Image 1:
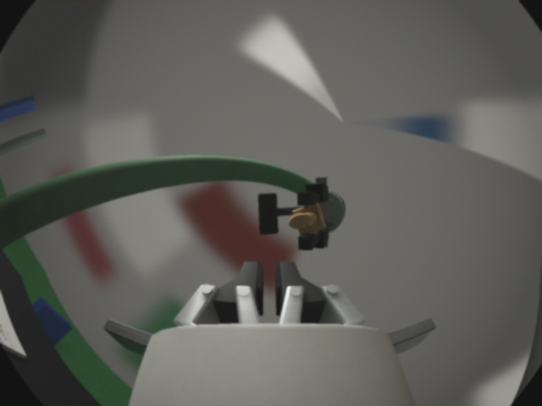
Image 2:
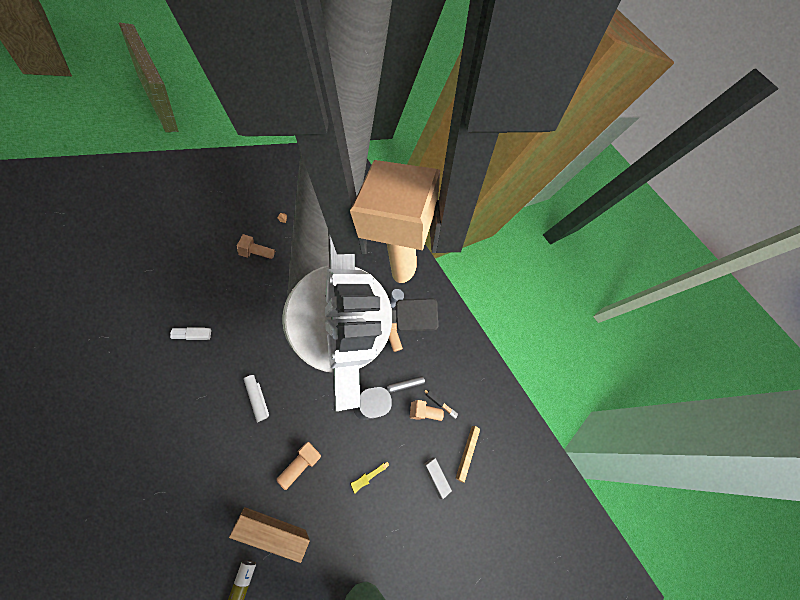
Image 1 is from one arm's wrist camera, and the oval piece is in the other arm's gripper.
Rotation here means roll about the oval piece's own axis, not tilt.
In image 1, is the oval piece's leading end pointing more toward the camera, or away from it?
Toward
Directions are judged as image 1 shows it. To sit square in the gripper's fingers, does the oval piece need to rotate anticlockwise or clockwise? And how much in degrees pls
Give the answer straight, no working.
17° clockwise
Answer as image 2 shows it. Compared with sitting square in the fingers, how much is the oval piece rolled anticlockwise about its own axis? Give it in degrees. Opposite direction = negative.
-17
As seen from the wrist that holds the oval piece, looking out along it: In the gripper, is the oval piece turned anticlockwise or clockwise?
Clockwise
